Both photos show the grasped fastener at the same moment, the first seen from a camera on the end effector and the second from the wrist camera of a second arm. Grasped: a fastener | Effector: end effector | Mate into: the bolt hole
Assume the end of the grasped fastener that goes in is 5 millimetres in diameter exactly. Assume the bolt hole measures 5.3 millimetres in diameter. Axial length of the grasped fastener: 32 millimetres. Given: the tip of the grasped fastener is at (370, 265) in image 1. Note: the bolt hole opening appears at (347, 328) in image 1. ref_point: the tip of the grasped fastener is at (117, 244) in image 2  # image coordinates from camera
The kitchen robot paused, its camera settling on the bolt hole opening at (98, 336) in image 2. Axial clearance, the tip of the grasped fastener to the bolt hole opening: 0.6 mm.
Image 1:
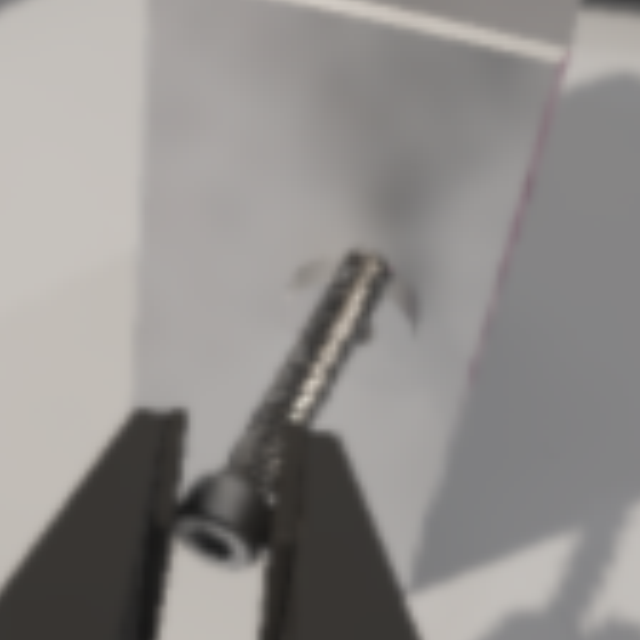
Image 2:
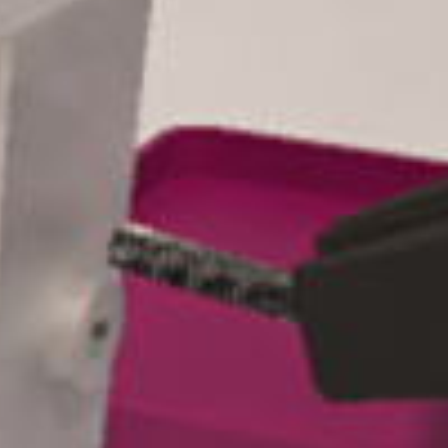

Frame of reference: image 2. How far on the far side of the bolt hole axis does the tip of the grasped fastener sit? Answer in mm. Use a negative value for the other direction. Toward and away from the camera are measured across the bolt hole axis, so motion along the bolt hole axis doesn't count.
-3.3

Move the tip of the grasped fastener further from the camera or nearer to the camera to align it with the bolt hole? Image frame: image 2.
Further

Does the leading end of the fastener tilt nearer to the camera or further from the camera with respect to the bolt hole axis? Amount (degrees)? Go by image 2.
Further, 10.1°

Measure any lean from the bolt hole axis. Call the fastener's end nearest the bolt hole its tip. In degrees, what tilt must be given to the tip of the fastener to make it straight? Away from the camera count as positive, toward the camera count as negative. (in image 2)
-10.1°

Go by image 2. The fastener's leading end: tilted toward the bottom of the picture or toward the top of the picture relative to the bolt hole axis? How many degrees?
Up, 4.8°

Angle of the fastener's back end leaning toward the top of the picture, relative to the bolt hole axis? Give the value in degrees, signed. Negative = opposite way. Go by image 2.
-4.8
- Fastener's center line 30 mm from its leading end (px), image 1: (224, 522)
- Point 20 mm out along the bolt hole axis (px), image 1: (299, 501)
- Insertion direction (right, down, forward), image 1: [0.26, -0.76, 0.59]
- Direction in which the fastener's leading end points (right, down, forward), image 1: [0.44, -0.71, 0.55]
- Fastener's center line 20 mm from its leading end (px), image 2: (272, 292)
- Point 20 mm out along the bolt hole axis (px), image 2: (266, 375)
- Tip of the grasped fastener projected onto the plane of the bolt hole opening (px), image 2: (112, 243)
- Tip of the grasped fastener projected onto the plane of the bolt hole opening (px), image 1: (371, 260)
